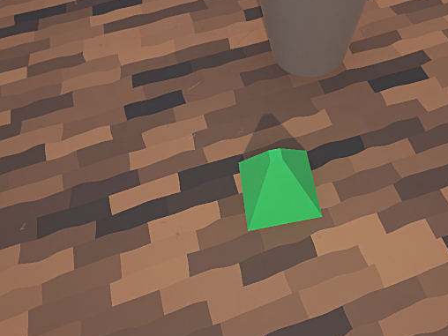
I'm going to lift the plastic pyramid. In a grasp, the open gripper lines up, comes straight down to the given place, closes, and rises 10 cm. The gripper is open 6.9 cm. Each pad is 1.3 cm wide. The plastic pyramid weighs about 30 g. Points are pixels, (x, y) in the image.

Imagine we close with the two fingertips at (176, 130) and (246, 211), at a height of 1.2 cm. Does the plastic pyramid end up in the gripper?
No.
